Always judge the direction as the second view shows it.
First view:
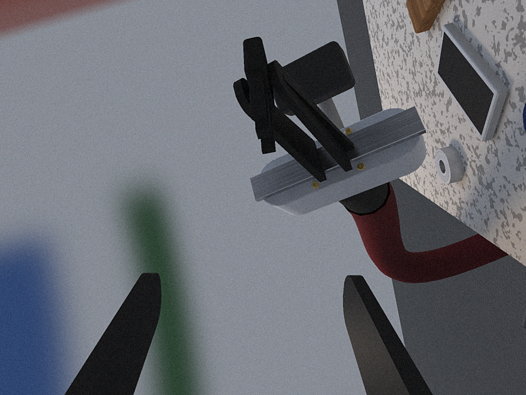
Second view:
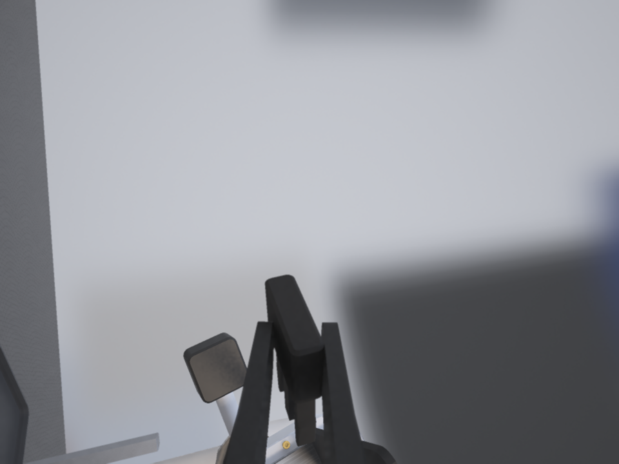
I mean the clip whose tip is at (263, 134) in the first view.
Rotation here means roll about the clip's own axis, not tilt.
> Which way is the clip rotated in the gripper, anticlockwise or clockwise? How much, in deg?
17.9 degrees anticlockwise
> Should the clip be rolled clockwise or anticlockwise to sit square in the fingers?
clockwise
